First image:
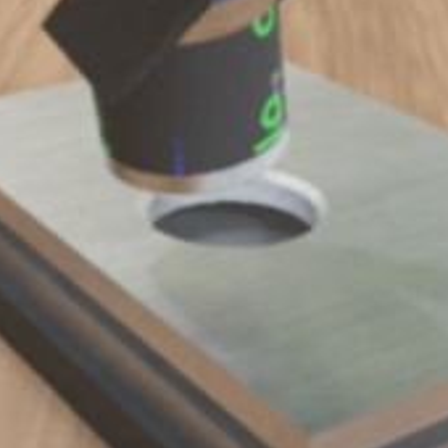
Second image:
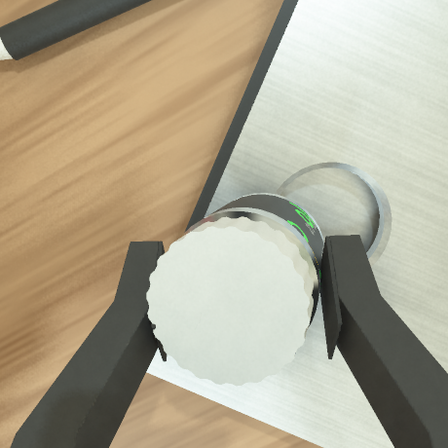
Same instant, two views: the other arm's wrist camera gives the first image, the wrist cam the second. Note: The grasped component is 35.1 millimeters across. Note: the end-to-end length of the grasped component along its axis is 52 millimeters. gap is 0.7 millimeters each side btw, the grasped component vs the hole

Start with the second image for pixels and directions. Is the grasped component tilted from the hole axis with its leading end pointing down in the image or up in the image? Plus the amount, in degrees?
0°

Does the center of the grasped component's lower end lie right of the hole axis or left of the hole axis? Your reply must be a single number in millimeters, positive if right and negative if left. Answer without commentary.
-21.3

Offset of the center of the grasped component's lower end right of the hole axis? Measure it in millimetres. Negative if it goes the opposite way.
-21.3

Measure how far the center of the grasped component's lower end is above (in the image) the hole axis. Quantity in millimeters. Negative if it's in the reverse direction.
-4.6

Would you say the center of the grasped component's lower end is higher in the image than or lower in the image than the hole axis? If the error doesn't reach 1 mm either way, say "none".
Lower
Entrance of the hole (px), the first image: (232, 204)
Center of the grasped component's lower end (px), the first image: (196, 151)
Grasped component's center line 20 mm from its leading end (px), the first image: (184, 57)
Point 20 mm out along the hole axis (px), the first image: (233, 115)
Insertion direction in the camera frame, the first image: [0.00, 0.92, 0.39]
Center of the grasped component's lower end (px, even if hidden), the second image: (264, 252)
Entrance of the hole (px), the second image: (328, 225)
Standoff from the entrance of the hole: 20.5 mm
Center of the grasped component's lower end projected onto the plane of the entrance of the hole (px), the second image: (261, 238)
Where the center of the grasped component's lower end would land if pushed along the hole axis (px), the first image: (195, 248)
